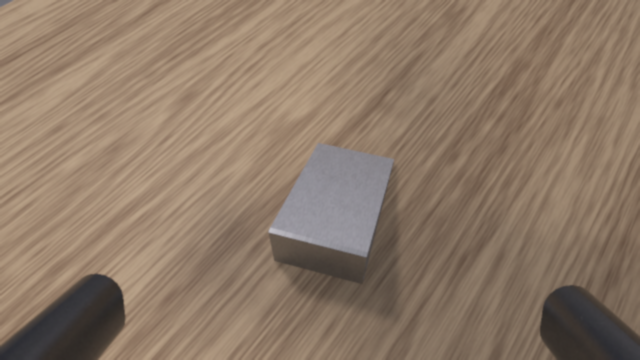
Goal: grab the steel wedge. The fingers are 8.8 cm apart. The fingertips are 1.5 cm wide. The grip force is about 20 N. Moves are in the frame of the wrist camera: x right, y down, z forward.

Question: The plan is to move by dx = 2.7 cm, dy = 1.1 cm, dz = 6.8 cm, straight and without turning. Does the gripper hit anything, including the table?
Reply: No
